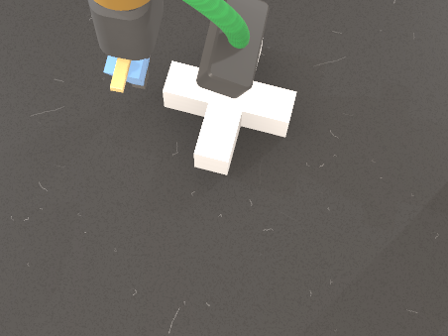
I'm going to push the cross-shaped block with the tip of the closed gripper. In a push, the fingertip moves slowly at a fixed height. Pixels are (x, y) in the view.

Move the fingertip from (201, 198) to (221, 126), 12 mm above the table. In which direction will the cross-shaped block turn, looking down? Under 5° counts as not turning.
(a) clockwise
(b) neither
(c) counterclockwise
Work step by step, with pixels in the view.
In the view, it goes mostly up.
The center of mass is at (229, 99).
The push's line passes through the center of mass.
Pushing up, through the center of mass, slides it with almost no turn.
Answer: b
